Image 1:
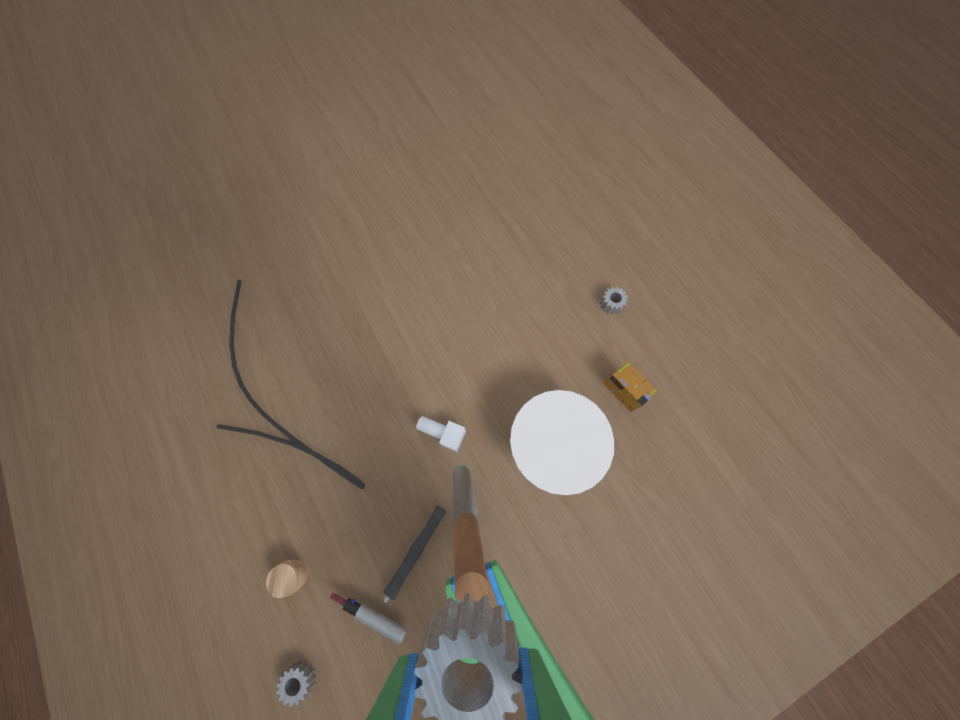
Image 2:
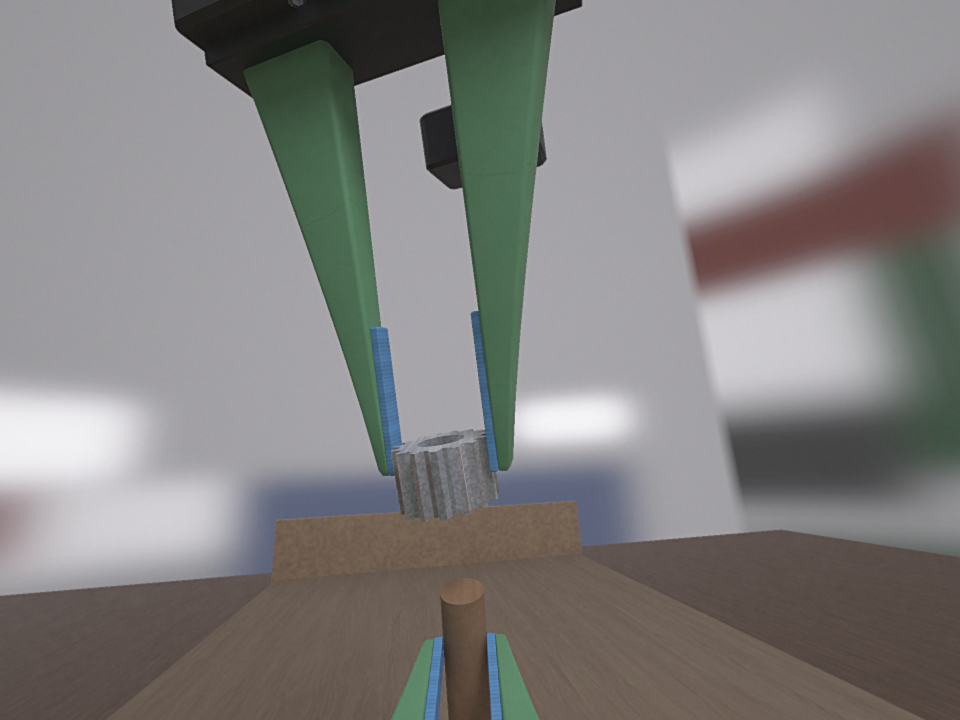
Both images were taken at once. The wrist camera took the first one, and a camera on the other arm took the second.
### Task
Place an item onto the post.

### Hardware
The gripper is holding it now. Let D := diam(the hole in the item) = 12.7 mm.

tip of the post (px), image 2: (461, 590)
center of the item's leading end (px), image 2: (450, 500)
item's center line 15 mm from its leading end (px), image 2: (441, 444)
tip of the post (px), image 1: (471, 589)
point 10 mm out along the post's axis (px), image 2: (459, 553)
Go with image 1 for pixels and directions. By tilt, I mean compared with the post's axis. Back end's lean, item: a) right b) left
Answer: b
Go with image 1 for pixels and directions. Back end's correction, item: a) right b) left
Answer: a
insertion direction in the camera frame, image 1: [-0.07, 0.03, 1.00]
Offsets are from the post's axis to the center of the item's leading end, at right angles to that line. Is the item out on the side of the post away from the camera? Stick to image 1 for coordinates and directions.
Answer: Yes
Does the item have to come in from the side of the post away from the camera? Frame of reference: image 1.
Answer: Yes
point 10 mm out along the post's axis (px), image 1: (473, 606)
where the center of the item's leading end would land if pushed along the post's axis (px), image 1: (468, 592)
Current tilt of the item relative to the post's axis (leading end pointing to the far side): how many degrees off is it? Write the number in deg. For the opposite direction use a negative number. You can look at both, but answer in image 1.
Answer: 1
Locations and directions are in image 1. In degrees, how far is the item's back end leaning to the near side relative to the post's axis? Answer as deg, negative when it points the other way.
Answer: 1
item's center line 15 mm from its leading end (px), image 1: (467, 681)
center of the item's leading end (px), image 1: (471, 640)
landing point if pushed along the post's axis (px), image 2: (456, 592)
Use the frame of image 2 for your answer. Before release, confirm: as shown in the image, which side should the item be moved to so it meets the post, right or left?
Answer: Right
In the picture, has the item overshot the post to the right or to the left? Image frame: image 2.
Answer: It has overshot to the left.
